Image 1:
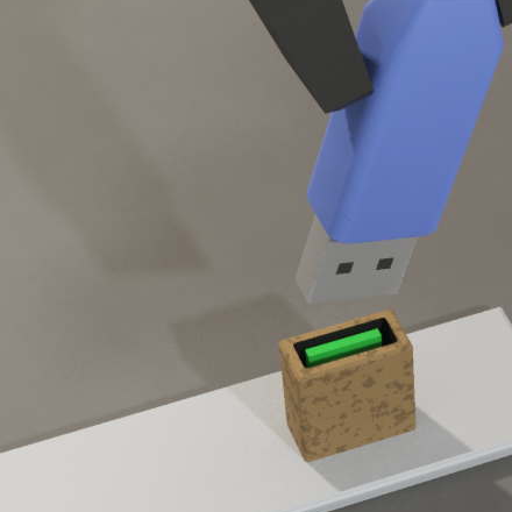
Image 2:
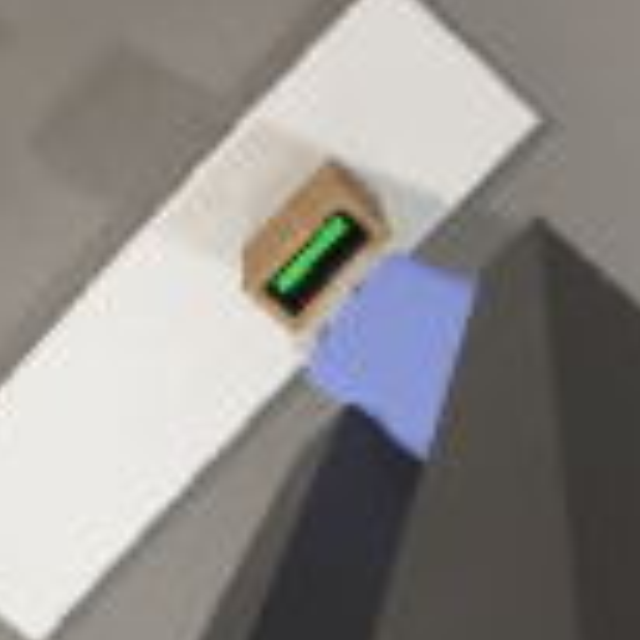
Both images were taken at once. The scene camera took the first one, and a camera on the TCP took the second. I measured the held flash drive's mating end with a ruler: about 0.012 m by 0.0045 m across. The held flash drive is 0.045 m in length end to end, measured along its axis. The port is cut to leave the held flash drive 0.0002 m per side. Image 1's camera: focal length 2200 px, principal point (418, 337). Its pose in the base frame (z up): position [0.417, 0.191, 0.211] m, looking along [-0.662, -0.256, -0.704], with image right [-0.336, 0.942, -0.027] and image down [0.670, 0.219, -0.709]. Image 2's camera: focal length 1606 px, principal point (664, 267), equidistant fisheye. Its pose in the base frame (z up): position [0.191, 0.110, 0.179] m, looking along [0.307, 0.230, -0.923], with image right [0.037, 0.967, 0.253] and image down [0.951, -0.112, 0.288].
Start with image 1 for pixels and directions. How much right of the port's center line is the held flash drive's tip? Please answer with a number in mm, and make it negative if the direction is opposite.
1
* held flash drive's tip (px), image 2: (339, 314)
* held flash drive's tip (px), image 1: (346, 287)
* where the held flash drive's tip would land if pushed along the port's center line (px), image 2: (332, 279)
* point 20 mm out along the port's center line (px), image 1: (336, 222)
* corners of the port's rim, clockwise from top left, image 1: (292, 343), (385, 316), (398, 341), (304, 369)
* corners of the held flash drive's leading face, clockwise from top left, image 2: (359, 252), (392, 278), (320, 376), (286, 350)

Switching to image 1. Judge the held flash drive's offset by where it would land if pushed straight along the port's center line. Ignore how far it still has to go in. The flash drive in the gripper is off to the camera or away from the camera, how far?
To the camera, 2 mm.

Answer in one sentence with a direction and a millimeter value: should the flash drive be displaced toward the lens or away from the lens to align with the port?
It should be displaced 2 mm away from the lens.

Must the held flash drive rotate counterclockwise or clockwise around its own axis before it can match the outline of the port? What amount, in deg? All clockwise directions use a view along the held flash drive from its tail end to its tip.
clockwise, 3 degrees
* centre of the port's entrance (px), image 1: (345, 342)
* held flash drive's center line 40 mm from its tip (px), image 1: (435, 23)
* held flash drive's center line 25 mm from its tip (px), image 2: (434, 364)

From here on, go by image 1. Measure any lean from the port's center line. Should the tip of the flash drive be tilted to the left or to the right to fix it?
The tip should be tilted to the right.

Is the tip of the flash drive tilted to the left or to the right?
The tip is tilted to the left.
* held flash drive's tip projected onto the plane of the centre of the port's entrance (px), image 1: (350, 356)
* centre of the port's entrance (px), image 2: (317, 262)
